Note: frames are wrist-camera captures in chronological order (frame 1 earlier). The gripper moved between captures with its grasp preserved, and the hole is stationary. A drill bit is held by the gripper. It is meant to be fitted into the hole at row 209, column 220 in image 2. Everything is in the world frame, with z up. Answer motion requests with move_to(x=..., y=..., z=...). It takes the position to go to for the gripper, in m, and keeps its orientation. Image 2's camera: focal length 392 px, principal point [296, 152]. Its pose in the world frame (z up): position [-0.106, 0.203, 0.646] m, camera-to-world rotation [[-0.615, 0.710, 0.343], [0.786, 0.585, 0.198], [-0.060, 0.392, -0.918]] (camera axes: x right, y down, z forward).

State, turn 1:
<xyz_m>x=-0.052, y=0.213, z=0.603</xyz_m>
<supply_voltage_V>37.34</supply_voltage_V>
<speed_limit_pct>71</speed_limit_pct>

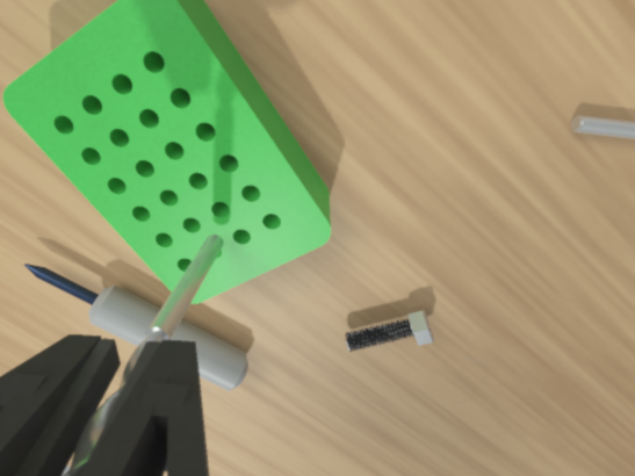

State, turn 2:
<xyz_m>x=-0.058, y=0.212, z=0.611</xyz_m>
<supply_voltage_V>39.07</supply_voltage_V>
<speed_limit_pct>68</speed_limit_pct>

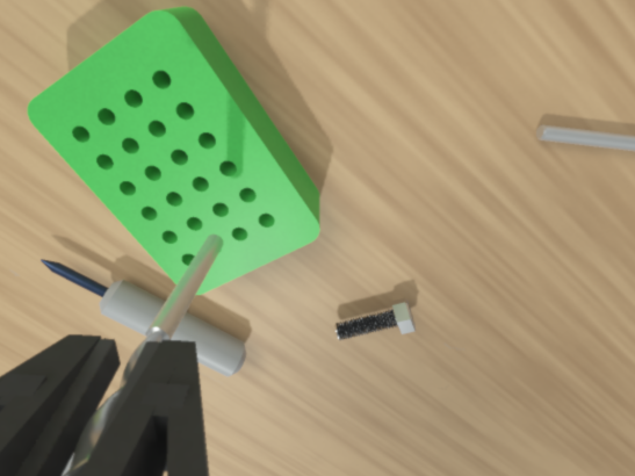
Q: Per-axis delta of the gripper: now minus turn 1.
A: x=-0.006, y=-0.001, z=0.008
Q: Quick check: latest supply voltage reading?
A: 39.07 V
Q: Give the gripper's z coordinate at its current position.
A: 0.611 m
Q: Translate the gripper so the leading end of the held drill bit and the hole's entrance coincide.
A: move_to(x=-0.057, y=0.211, z=0.600)
